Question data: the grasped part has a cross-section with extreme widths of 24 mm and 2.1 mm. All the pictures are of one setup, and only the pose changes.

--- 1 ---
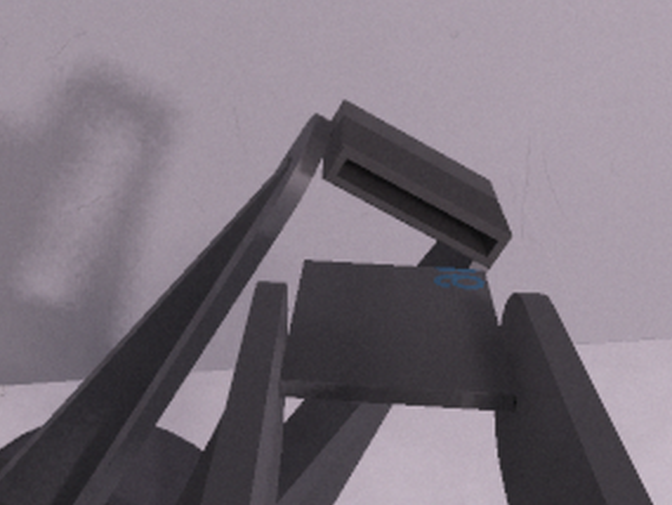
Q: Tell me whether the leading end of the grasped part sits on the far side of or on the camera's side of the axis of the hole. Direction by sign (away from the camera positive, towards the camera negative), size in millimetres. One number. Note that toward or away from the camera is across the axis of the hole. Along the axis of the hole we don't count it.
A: 5

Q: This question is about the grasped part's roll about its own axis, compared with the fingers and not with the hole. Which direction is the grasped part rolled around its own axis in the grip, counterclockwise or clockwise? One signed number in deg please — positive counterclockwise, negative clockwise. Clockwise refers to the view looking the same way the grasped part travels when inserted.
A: 0

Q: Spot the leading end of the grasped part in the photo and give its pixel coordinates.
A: [393, 271]

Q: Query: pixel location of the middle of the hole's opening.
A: [418, 208]

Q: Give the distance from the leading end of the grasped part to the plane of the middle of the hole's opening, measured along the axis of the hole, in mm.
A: 9 mm

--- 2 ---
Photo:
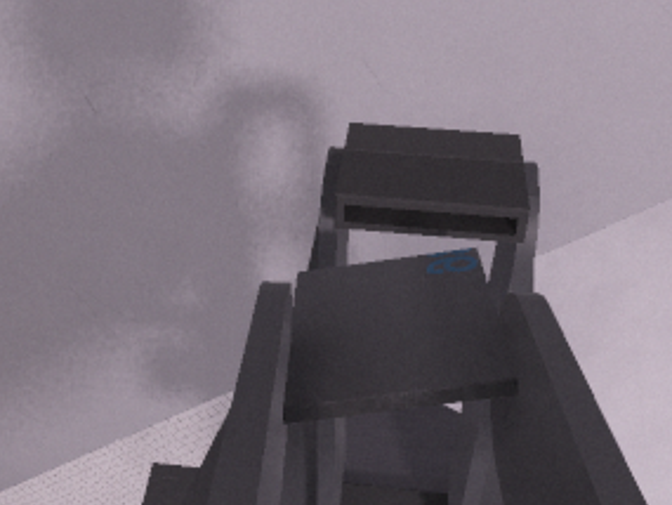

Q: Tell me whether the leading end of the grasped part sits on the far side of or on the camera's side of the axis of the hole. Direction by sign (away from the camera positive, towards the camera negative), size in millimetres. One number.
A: 0

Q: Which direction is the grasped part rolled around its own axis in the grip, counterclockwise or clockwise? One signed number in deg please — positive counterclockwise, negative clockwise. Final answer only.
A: 12

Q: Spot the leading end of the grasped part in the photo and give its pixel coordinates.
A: [387, 266]

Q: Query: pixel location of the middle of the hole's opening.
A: [429, 220]

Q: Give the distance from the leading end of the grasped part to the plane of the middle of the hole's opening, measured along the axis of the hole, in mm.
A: 13 mm

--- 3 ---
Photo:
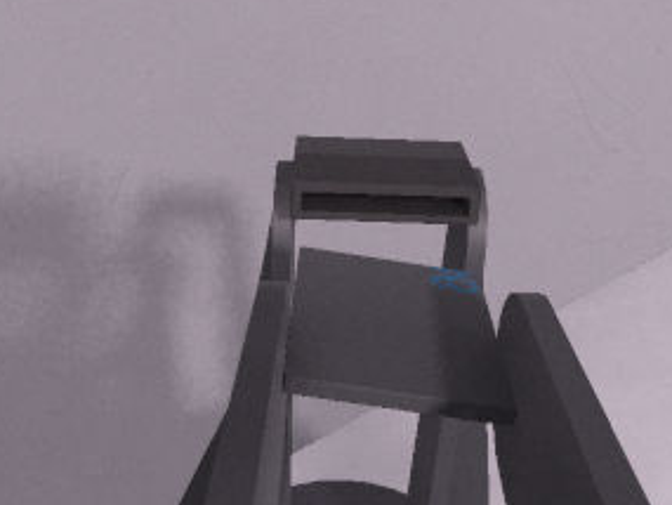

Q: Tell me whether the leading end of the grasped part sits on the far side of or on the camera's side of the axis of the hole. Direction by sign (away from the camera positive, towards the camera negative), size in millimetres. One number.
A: 3

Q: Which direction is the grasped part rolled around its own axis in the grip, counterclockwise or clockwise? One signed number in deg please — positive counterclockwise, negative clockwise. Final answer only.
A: -7

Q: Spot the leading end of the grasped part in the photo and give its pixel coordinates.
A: [388, 266]

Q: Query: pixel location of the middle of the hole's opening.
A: [385, 204]

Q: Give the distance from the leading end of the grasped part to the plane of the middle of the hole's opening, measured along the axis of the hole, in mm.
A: 15 mm

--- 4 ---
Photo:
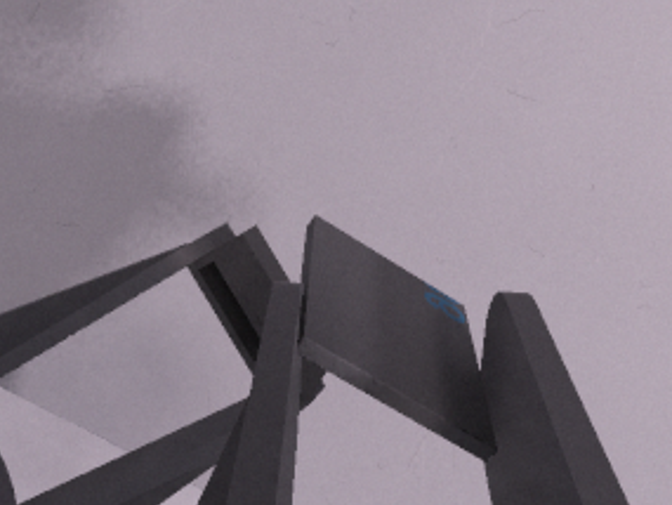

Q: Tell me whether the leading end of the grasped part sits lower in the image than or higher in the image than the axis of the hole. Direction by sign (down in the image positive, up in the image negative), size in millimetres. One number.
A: -15

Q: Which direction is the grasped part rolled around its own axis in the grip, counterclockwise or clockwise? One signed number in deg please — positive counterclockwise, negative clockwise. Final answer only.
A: -31

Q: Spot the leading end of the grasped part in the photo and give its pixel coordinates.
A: [386, 266]

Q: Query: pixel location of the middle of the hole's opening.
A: [246, 333]

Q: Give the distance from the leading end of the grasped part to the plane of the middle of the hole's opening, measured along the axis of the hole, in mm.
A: 15 mm
